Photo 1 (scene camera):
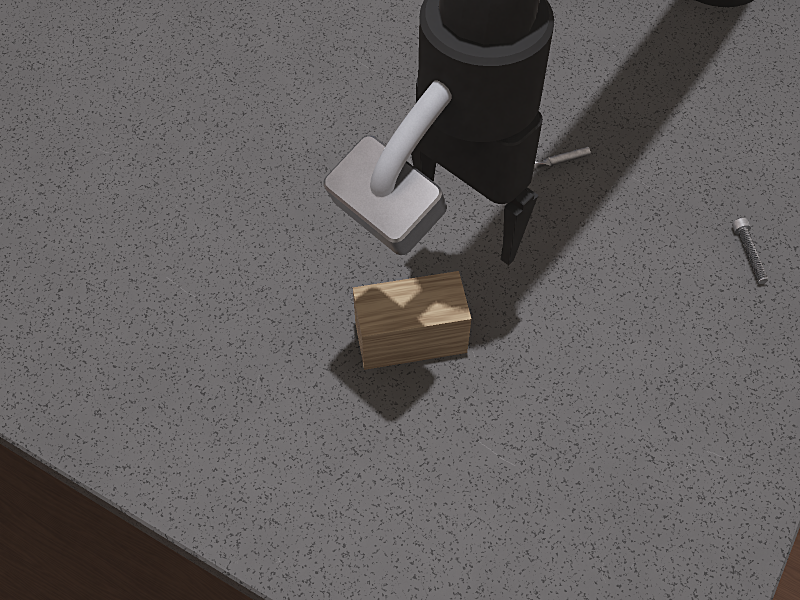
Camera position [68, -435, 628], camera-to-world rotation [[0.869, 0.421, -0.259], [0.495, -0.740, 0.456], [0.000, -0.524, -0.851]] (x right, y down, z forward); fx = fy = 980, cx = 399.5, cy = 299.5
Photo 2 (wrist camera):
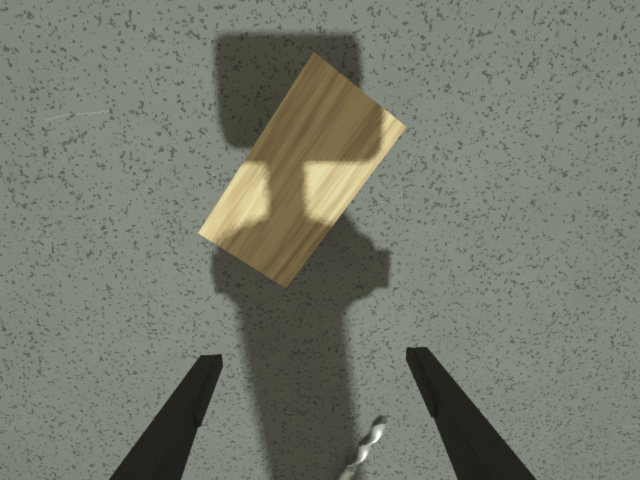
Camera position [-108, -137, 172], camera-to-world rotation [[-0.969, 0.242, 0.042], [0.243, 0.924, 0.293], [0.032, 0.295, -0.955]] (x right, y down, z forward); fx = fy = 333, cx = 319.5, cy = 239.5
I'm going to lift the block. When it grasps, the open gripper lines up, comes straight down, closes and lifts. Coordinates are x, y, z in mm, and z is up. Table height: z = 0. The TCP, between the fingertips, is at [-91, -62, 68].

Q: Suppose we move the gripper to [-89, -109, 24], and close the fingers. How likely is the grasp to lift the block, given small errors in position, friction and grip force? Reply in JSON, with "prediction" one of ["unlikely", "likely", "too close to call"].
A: {"prediction": "likely"}
